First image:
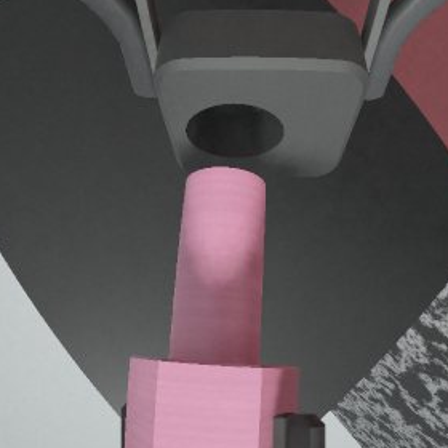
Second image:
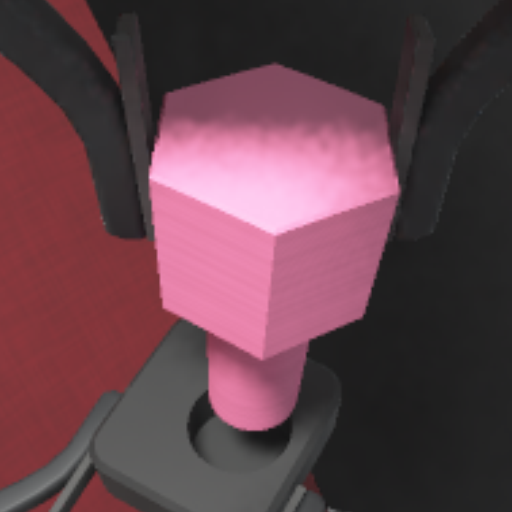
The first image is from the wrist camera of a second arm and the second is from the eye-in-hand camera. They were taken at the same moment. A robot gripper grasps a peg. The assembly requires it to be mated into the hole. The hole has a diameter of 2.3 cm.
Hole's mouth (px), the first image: [234, 133]
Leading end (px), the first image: [226, 185]
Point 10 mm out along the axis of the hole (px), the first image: [234, 171]
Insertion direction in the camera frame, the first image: [0.01, -0.93, 0.36]
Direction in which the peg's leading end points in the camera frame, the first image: [0.05, -0.94, 0.35]
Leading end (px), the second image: [253, 390]
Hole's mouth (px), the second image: [239, 424]
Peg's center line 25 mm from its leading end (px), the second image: [259, 319]
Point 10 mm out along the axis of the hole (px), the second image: [238, 402]
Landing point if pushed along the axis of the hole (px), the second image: [253, 419]
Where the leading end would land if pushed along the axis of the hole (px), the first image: [227, 139]
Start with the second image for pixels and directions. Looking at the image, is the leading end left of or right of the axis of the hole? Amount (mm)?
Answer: 2.9 mm right
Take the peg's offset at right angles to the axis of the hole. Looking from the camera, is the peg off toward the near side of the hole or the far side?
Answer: Far side
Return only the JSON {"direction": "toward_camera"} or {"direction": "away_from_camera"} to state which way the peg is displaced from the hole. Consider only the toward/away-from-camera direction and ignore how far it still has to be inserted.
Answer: {"direction": "away_from_camera"}
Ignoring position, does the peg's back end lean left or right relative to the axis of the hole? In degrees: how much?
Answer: 3° right
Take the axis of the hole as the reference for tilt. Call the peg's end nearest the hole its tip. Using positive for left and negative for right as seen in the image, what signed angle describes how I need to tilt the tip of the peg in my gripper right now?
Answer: -3°
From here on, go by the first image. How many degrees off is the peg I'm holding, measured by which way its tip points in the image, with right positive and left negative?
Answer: 3°
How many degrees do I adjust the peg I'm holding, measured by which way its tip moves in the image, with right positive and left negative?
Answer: -3°
